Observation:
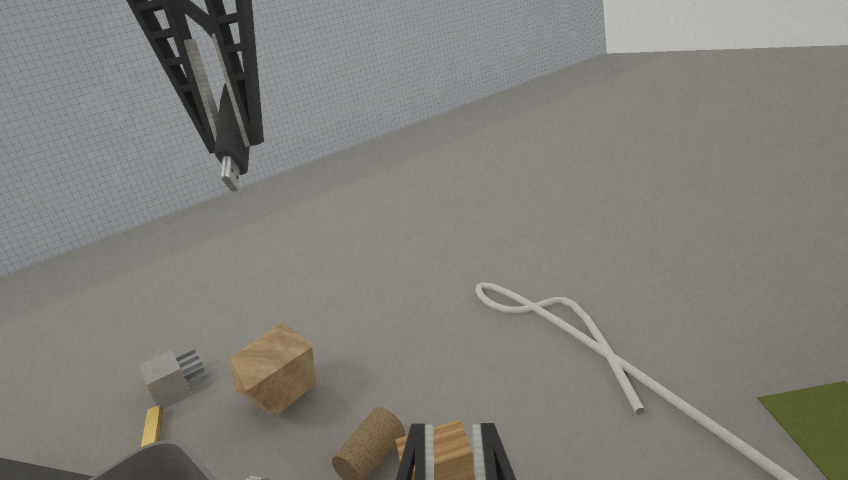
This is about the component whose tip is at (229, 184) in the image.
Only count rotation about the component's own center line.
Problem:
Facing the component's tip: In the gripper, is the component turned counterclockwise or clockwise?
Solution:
clockwise
